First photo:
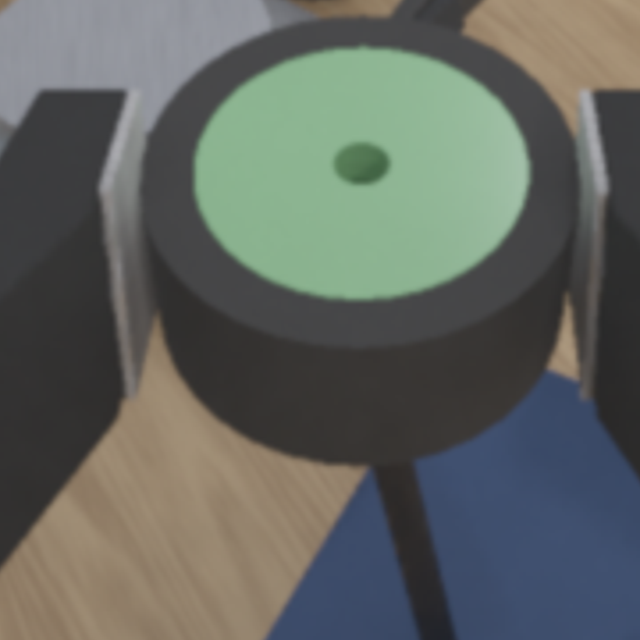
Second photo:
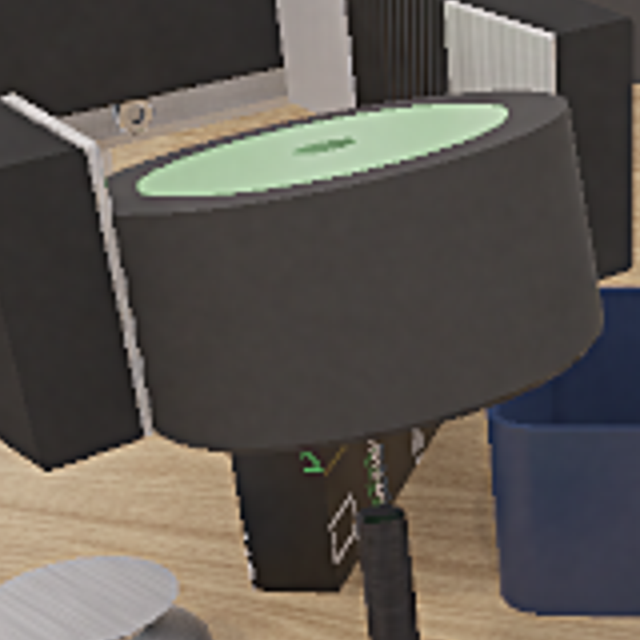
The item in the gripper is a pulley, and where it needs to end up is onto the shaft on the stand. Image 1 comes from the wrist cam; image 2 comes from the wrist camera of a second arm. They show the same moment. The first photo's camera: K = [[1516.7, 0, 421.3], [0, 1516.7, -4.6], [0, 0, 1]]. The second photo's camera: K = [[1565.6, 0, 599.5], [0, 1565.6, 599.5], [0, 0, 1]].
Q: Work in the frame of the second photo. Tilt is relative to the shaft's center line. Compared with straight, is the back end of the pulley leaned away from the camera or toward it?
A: Toward the camera

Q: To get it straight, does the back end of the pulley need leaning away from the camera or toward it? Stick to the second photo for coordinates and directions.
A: Away from the camera

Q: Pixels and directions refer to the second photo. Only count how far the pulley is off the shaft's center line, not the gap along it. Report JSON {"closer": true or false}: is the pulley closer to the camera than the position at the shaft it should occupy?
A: {"closer": true}

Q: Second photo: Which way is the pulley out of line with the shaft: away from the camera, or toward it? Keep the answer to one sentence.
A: It is out of line toward the camera.

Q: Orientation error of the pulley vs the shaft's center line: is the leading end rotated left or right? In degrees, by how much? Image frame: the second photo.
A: 7° right
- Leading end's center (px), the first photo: (362, 290)
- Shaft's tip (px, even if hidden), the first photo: (375, 398)
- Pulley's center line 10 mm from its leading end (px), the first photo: (362, 224)
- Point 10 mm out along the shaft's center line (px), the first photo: (361, 342)
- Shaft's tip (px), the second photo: (379, 510)
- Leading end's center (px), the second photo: (376, 366)
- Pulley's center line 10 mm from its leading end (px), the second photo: (348, 251)
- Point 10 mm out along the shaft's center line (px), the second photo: (367, 401)
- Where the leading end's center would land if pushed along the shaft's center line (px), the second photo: (393, 519)
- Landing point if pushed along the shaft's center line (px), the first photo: (382, 369)
